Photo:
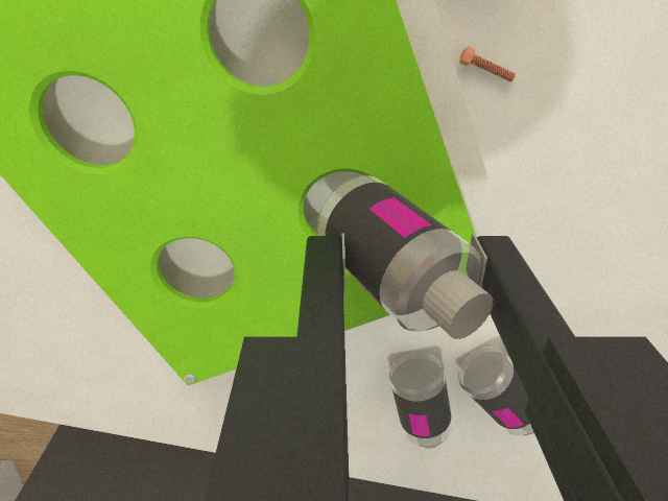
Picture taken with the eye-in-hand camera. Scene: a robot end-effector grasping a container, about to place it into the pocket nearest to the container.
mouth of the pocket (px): (344, 212)
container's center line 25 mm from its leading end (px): (390, 245)
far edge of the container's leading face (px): (352, 243)
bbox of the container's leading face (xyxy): [319, 178, 383, 245]
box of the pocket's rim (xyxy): [303, 173, 386, 248]
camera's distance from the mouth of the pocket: 19.7 cm
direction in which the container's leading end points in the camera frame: [-0.50, -0.51, 0.70]
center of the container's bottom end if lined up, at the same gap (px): (346, 230)
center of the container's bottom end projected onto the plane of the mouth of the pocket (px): (351, 196)
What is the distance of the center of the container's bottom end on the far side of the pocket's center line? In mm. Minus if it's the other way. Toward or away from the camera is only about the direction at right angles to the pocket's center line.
-7.3
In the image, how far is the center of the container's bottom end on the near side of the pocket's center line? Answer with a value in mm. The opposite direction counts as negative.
7.3
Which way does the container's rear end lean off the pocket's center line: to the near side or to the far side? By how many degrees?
7 degrees to the far side
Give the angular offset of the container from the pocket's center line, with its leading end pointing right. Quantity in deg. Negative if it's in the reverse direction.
-29
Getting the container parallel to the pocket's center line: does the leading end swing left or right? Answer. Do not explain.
right
